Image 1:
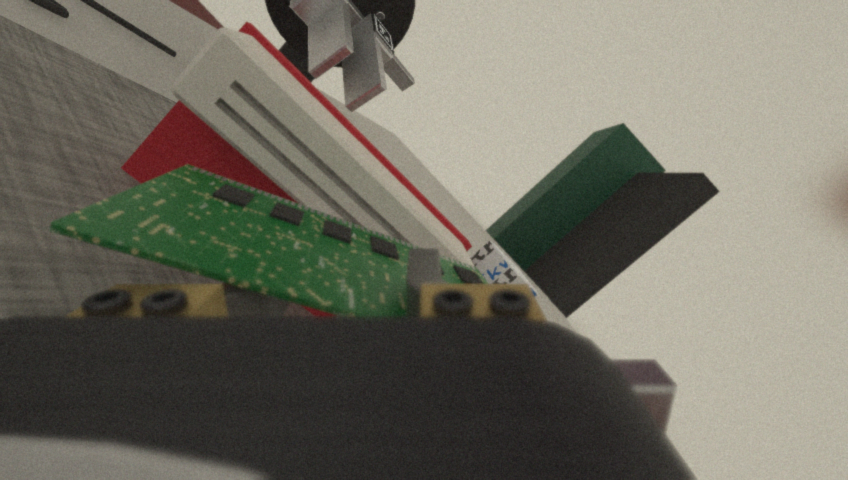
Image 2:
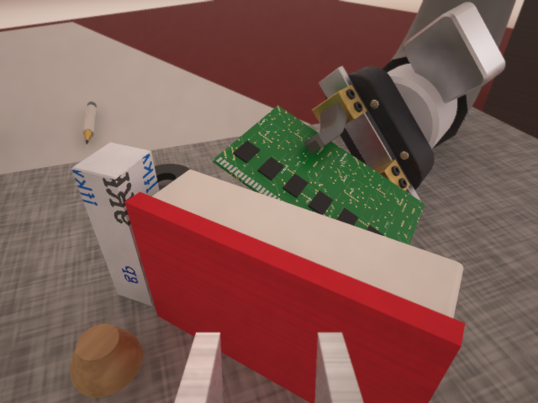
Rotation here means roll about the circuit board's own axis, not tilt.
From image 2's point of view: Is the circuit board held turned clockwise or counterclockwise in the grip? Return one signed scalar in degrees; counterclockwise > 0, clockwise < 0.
24
